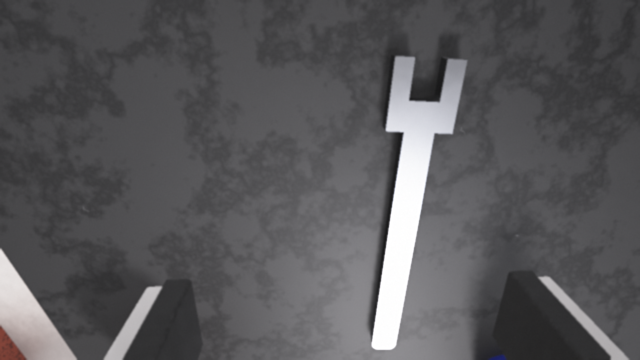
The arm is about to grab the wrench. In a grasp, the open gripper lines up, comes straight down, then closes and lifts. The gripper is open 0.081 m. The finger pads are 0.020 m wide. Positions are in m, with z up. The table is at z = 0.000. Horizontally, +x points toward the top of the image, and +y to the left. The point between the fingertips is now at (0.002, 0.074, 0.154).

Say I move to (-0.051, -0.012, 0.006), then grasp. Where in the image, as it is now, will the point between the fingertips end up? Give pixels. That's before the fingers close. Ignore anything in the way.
(444, 212)

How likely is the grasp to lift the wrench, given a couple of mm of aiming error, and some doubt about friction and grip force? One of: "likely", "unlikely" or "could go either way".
could go either way

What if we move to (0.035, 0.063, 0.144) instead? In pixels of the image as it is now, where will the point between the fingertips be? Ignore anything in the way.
(394, 182)

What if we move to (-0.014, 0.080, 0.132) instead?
(324, 299)
